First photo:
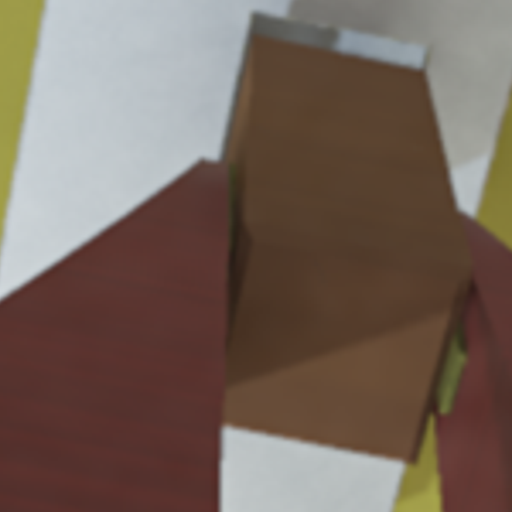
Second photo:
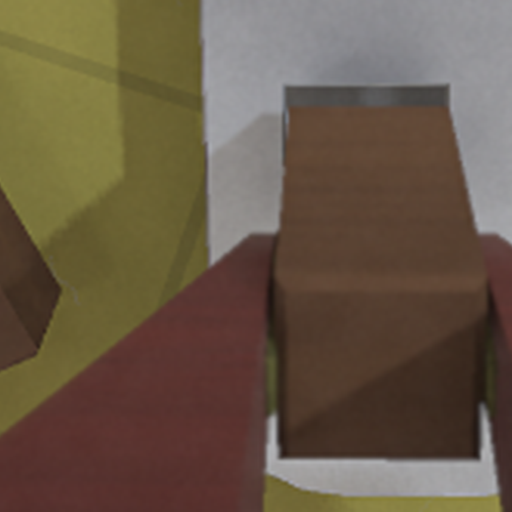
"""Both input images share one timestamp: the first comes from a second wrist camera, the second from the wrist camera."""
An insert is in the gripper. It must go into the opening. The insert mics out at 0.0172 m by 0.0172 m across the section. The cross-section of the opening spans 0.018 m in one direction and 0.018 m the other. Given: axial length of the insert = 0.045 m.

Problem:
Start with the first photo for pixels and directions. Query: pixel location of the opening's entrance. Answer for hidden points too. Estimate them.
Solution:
(321, 112)

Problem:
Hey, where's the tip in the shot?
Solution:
(320, 128)

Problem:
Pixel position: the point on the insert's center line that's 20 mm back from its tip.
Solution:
(324, 212)

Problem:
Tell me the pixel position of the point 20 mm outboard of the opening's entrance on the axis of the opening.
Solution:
(326, 192)

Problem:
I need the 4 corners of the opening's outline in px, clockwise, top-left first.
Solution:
(253, 12), (429, 48), (387, 209), (216, 174)

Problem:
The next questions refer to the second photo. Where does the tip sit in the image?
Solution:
(368, 176)

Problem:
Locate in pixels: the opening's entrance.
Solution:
(365, 162)

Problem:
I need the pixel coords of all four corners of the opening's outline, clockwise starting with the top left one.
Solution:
(284, 86), (447, 86), (443, 235), (286, 234)

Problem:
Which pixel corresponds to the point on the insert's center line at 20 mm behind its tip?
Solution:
(372, 251)

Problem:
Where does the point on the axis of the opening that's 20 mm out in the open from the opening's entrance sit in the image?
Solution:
(369, 232)

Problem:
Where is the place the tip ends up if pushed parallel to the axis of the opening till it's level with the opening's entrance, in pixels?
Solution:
(367, 162)

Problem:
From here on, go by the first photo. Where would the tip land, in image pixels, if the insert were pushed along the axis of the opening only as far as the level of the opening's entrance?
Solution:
(319, 112)
